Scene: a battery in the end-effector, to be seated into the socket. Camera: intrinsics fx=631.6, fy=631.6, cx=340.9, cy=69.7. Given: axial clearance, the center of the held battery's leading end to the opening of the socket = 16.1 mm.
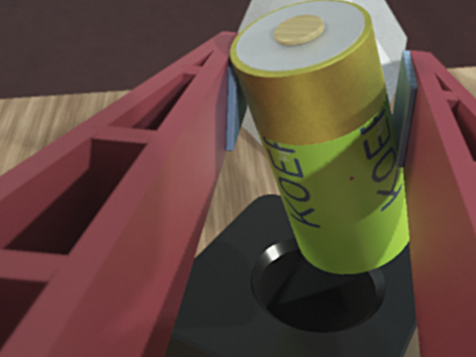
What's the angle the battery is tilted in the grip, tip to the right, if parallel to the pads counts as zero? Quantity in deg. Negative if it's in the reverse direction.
+18
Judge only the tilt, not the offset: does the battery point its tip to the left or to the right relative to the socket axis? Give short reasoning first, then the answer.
Tip at [355, 226]
50 mm back along its center line: [299, 32]
If it were straight, that would be at [385, 11]
The difference has a component of 80.5 px to the left
At about 5.46 px/mm, that's 80.5 / 5.46 = 14.7 mm
Its tail end leans asin(14.7 / 50) = 17° that way, so its tip points to the right
Final answer: right
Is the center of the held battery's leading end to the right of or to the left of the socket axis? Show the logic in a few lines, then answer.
Tip at [355, 226], socket at [318, 279]
Gap along the axis ≈ 16.1 mm
Pushed straight in, it lands at [347, 283]
Its miss has a component of 29.4 px to the right
Scale that way ≈ 4.35 px/mm
Offset = 29.4 / 4.35 = 6.8 mm
Final answer: right
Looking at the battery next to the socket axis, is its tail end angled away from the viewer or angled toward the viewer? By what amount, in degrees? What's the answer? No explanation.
toward, 11°
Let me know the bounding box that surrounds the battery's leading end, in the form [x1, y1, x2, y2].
[298, 184, 414, 275]
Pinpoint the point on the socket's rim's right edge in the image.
[377, 287]
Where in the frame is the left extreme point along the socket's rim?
[260, 272]
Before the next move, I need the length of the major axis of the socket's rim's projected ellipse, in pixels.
118 px
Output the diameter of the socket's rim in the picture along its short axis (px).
83 px
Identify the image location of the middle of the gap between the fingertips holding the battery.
[322, 80]
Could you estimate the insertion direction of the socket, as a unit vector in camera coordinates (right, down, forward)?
[-0.10, 0.91, 0.40]
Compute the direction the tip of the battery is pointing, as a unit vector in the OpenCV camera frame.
[0.21, 0.82, 0.53]
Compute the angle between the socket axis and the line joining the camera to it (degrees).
48°
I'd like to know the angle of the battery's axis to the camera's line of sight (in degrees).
44°
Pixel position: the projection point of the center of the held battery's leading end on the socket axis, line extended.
[325, 223]
